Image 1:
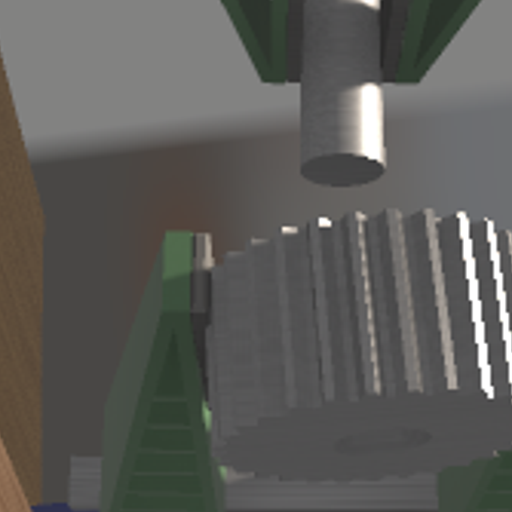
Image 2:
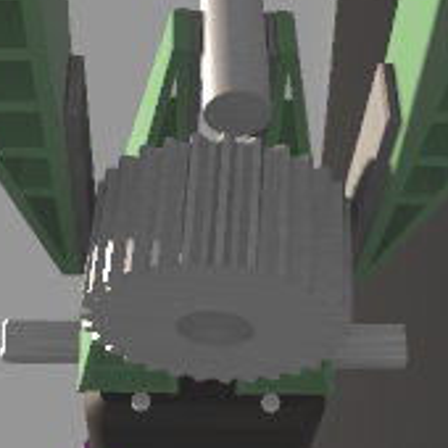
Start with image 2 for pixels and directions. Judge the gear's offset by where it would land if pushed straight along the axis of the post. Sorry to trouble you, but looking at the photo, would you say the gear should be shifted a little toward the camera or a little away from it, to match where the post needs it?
toward

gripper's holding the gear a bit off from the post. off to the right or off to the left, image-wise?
to the left

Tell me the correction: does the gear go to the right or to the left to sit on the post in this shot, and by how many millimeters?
To the right, 3 millimeters

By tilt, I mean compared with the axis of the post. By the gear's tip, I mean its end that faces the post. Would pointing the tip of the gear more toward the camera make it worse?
Yes

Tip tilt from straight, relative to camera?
4° toward the camera.

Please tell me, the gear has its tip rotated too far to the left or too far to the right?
Too far to the right.

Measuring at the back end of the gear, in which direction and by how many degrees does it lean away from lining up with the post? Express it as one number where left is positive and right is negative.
+5°
